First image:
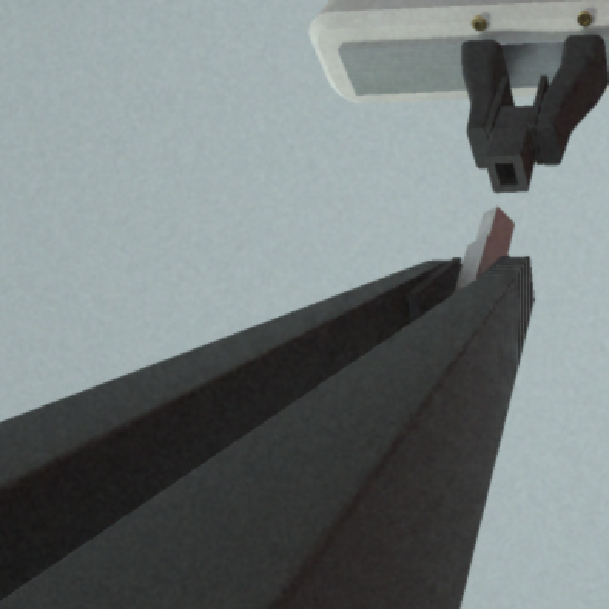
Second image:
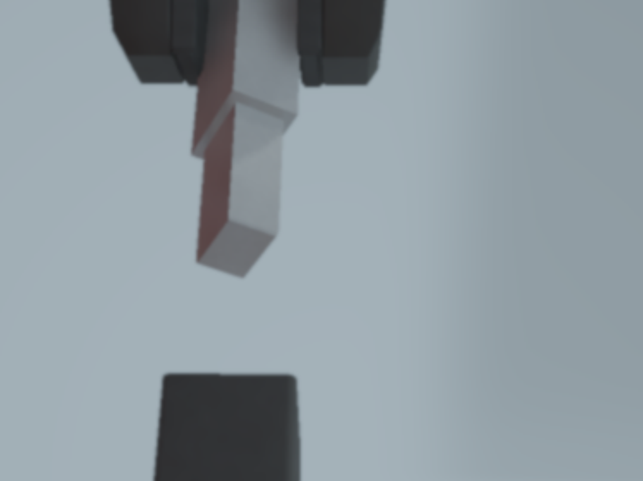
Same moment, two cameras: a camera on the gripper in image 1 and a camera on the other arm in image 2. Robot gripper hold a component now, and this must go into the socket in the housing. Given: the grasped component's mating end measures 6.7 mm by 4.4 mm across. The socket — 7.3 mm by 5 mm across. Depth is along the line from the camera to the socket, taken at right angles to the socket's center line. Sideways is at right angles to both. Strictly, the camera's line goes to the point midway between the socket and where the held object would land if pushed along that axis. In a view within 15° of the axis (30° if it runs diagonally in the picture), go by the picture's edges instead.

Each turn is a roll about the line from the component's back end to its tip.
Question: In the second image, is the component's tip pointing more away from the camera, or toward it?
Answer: Toward
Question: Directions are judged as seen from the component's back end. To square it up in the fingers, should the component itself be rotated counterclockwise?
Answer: No
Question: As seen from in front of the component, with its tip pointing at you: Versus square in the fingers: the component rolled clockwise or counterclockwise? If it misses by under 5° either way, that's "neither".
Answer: Clockwise
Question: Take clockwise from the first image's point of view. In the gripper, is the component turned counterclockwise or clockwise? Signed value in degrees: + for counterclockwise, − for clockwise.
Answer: 28
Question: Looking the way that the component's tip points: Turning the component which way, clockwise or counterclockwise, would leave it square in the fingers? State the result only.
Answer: Clockwise
